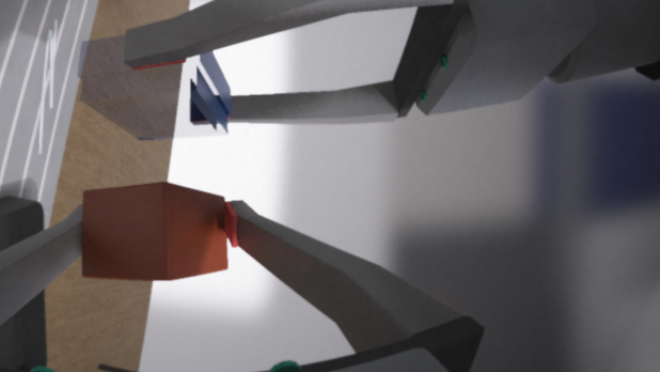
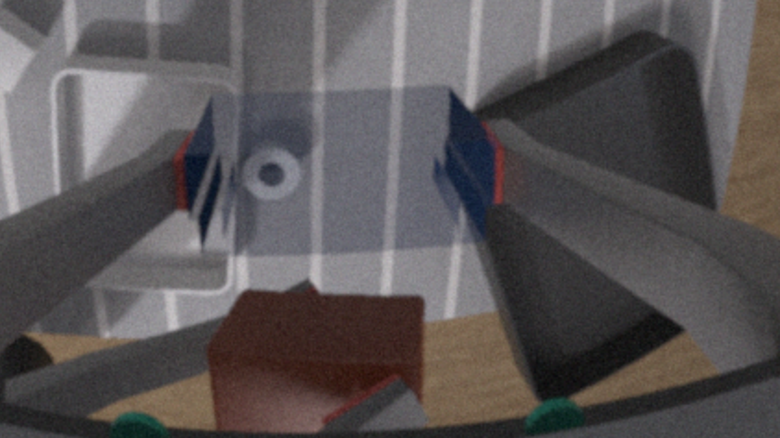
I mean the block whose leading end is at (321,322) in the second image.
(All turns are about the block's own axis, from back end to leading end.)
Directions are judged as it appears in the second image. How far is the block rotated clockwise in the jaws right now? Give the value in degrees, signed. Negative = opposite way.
30
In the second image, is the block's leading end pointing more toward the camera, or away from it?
toward
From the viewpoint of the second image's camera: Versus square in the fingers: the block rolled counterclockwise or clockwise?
clockwise
